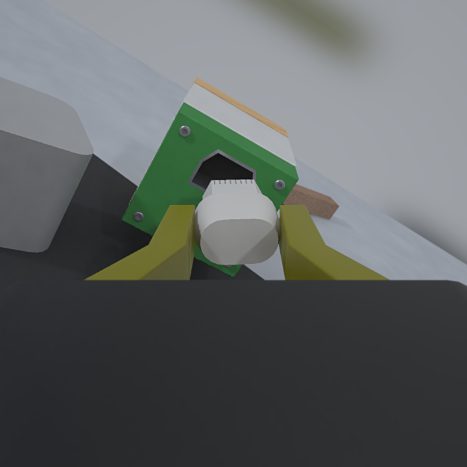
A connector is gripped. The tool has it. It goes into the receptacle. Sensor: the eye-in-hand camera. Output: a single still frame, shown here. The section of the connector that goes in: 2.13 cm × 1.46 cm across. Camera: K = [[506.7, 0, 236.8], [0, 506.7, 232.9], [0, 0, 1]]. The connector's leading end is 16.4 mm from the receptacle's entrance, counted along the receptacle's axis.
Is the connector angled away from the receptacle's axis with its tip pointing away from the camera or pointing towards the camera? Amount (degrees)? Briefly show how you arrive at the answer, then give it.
If it were straight, the connector would be seen about 21° from end-on
It's seen about 23° from end-on
Its tail end leans 23 - 21 = 2° away from the camera, so its tip points towards the camera
So: towards, 2 deg
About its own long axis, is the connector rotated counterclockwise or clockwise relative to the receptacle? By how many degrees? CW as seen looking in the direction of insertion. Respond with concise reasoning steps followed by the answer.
Across its tip, its midline runs from (202, 199) to (262, 198)
Matched to the receptacle, that would run from (206, 185) to (258, 211)
So it's rolled about 30° counterclockwise
So: counterclockwise, 30 deg
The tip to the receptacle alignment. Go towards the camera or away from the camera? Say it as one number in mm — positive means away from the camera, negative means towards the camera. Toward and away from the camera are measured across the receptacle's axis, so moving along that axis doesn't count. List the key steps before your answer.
Tip at (232, 198), receptacle at (225, 179)
Gap along the axis ≈ 16.4 mm
Pushed straight in, it lands at (233, 183)
Its miss has a component of 4.1 px away from the camera
Scale that way ≈ 2.47 px/mm
Offset = 4.1 / 2.47 = 1.7 mm
So: -1.7
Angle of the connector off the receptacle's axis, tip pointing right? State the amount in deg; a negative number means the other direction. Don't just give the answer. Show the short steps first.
Tip at (232, 198)
30 mm back along its center line: (238, 237)
If it were straight, that would be at (230, 233)
The difference has a component of 8.4 px right
At about 3.29 px/mm, that's 8.4 / 3.29 = 2.6 mm
Its tail end leans asin(2.6 / 30) = 5° that way, so its tip points left
So: -5
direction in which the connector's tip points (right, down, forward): [-0.07, -0.45, 0.89]
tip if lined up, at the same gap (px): (224, 193)
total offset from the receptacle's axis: 3.5 mm
